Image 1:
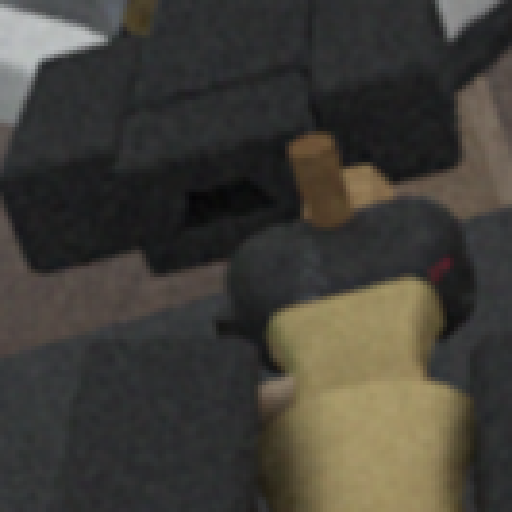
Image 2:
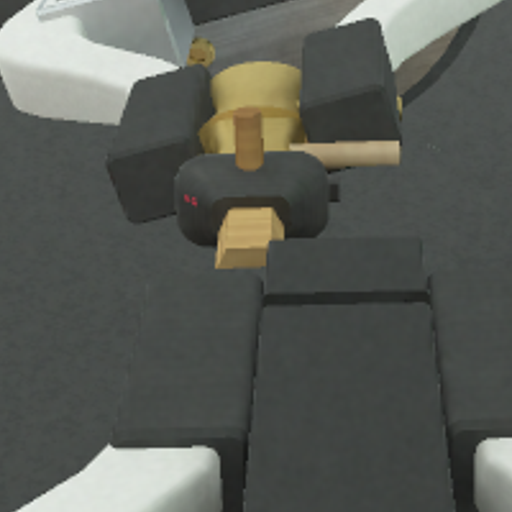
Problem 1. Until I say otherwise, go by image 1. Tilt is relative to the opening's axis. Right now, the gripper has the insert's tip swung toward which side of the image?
Left
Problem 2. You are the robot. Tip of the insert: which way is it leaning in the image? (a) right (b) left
b
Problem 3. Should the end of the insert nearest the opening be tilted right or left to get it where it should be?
right
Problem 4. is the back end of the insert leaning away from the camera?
yes
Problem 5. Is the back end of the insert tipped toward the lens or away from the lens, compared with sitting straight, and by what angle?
Away from the lens, 3°
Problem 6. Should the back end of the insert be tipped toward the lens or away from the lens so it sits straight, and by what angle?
Toward the lens, 3°
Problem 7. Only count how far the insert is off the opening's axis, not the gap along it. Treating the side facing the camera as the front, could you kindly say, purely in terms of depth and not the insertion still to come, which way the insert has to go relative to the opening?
Toward the back
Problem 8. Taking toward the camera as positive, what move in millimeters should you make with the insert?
-4 mm
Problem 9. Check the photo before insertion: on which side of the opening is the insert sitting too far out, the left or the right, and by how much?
The right, 8 mm
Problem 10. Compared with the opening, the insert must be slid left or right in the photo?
Left
